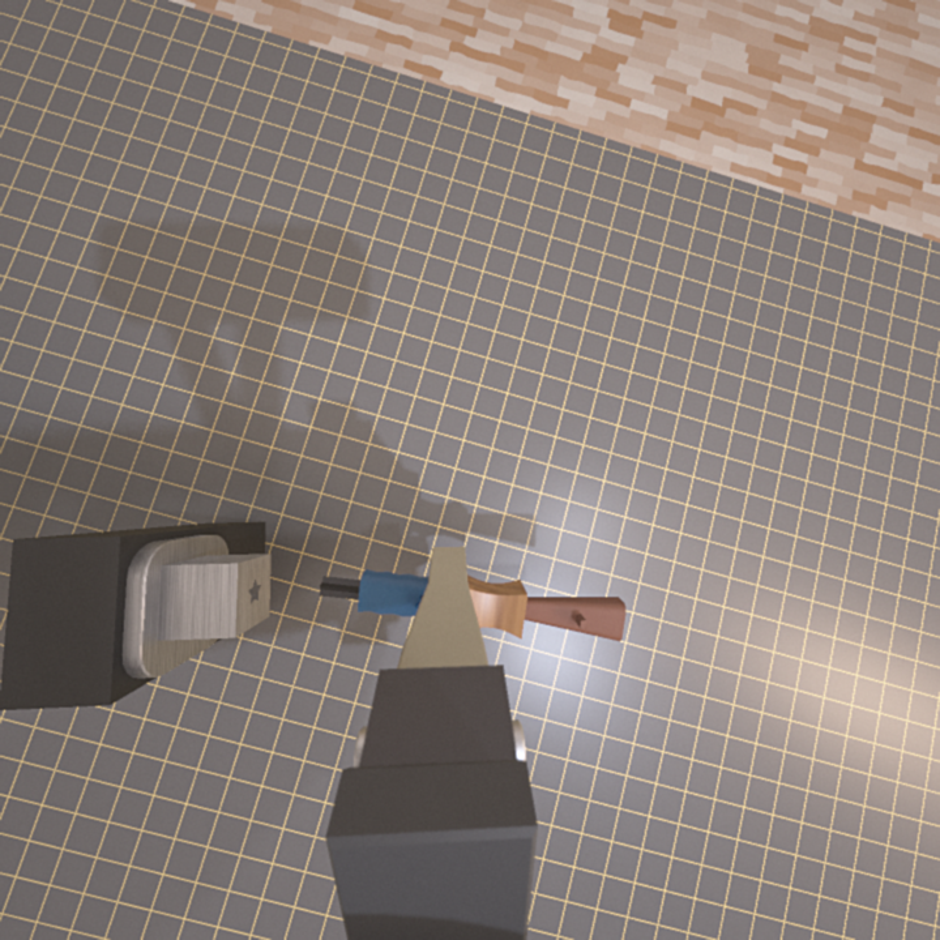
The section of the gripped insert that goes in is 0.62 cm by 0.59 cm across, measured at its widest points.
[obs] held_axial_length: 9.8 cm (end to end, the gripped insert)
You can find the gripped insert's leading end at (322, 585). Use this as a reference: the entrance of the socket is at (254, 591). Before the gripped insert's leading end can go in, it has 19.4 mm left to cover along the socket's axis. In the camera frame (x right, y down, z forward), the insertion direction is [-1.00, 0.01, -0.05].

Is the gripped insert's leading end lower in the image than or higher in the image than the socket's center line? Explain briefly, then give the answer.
Leading end at (322, 585), socket at (254, 591)
Gap along the axis ≈ 19.4 mm
Pushed straight in, it lands at (260, 587)
Its miss has a component of 4.3 px up in the image
Scale that way ≈ 3.36 px/mm
Offset = 4.3 / 3.36 = 1.3 mm
So: Higher
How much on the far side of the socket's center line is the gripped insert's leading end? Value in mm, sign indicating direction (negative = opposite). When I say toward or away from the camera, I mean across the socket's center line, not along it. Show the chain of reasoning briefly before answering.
Leading end at (322, 585), socket at (254, 591)
Gap along the axis ≈ 19.4 mm
Pushed straight in, it lands at (260, 587)
Its miss has a component of 4.7 px away from the camera
Scale that way ≈ 1.56 px/mm
Offset = 4.7 / 1.56 = 3.0 mm
So: 3.0
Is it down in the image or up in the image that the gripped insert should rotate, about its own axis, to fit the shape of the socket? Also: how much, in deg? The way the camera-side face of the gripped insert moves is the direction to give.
Unclear from this view: probably between 21° up and 10° down. A closer look or another angle would help.
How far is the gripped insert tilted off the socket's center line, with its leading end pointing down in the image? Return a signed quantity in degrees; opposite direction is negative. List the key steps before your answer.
Leading end at (322, 585)
50 mm back along its center line: (476, 602)
If it were straight, that would be at (477, 581)
The difference has a component of 21.8 px down in the image
At about 3.2 px/mm, that's 21.8 / 3.2 = 6.8 mm
Its back end leans asin(6.8 / 50) = 8° that way, so its leading end points up in the image
So: -8
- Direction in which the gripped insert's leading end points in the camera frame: [-0.99, -0.12, -0.04]
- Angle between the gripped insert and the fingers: 87°
